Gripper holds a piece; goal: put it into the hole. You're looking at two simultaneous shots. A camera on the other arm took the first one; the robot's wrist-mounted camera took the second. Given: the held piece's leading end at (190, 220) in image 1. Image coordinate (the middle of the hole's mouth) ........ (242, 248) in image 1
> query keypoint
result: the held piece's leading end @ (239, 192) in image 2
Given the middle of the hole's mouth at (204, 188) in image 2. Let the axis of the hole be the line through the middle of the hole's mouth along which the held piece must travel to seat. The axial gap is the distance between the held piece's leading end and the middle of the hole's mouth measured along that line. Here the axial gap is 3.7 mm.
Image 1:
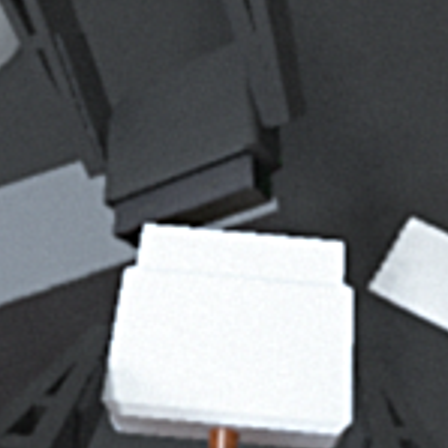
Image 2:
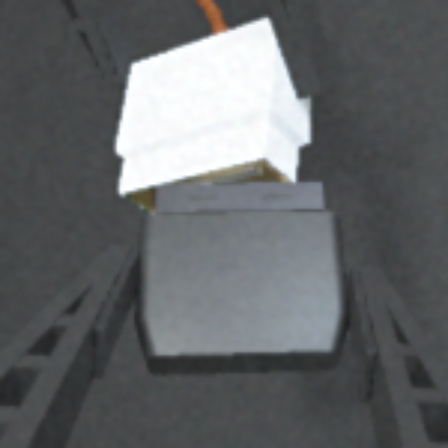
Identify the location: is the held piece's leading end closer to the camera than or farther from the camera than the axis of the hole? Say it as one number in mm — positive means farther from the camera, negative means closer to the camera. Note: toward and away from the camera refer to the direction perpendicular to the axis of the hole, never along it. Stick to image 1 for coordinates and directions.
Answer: -1.3

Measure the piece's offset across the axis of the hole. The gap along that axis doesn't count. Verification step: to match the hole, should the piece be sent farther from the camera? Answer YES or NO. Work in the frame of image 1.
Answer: YES

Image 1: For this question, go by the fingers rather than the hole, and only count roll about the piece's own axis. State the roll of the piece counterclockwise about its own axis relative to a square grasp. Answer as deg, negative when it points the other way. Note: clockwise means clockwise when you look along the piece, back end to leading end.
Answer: 0

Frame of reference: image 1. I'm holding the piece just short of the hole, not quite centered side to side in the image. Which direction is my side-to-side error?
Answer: Leftward.

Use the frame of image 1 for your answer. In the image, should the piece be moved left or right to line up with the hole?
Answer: Right

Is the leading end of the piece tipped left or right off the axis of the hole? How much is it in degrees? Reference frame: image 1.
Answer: 7° right

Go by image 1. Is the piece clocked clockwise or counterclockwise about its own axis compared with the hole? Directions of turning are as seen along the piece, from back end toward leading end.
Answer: clockwise

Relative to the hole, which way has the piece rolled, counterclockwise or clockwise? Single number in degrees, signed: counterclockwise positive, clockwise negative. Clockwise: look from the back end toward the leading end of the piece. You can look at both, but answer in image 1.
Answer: -34
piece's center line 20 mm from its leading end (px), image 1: (190, 127)
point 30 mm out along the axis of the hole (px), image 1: (256, 112)
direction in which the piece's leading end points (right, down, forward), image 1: [0.05, 0.86, -0.51]
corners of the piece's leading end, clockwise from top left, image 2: (154, 182), (324, 180), (320, 200), (157, 203)
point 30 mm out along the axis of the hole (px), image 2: (185, 345)
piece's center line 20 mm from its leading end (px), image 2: (242, 296)
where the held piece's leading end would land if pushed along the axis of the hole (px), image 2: (241, 174)
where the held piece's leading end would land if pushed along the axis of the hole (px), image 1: (188, 238)

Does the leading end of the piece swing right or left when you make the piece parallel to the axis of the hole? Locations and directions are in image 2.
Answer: right

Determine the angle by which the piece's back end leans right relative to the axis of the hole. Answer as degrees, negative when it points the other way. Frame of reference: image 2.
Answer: 6
